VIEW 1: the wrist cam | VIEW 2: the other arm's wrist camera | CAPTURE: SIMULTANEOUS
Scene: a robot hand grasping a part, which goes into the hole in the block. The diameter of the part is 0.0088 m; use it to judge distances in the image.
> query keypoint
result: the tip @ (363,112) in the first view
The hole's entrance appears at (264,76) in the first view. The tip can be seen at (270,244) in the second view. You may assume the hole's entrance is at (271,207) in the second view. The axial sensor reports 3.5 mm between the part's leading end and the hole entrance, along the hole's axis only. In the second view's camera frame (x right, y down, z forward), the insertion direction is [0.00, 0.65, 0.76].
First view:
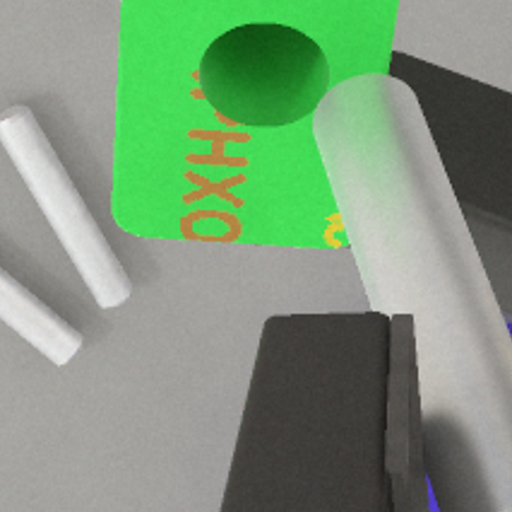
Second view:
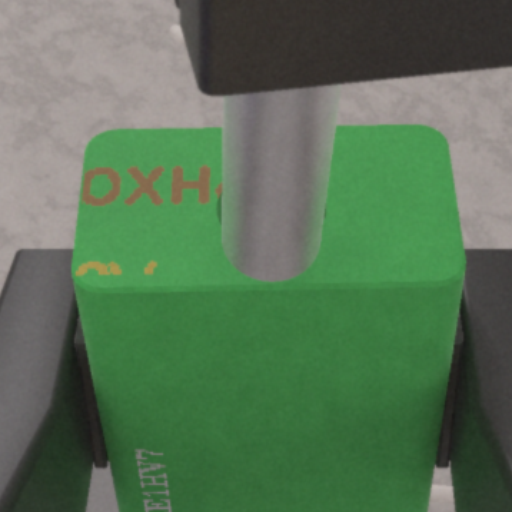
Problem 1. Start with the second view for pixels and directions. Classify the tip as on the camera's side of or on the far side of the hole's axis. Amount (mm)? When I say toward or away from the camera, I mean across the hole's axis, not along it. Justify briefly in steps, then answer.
The second view: tip at (270,244), hole at (271,207)
The first view: tip at (363,112), hole at (264,76)
Let g be the gap along the axis, d the offset away from the second view's camera, and s the offset to the right in the second view
s ≈ -0.1 mm
In the second view it looks -3.3 mm out along the axis: 0.69 g + 0.73 d = -3.3
In the first view it looks 7.8 mm across the axis (right is positive): -1.0 d + 0.1 s = 7.8
Solving: g = 3.5 mm, d = -7.8 mm
Answer: camera's side, 7.8 mm

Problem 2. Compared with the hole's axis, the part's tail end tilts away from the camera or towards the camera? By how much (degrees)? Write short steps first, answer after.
If it were straight, the part would be seen about 42° from end-on
It's seen about 32° from end-on
Its tail end leans 42 - 32 = 10° towards the camera, so its tip points away from the camera
Answer: towards, 10°

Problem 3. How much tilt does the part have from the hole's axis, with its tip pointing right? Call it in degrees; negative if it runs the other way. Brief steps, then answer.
Tip at (270,244)
20 mm back along its center line: (280,104)
If it were straight, that would be at (267,72)
The difference has a component of 12.5 px right
At about 13.03 px/mm, that's 12.5 / 13.03 = 1.0 mm
Its tail end leans asin(1.0 / 20) = 3° that way, so its tip points left
Answer: -3
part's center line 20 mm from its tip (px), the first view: (421,271)
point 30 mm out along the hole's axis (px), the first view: (269,335)
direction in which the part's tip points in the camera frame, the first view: [-0.28, -0.67, 0.69]
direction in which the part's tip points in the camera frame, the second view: [-0.06, 0.51, 0.86]
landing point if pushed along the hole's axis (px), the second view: (271,270)
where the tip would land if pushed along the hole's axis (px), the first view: (361,85)

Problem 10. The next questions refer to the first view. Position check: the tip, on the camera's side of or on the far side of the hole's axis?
far side

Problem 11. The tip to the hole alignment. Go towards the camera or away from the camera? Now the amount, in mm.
towards, 1.2 mm
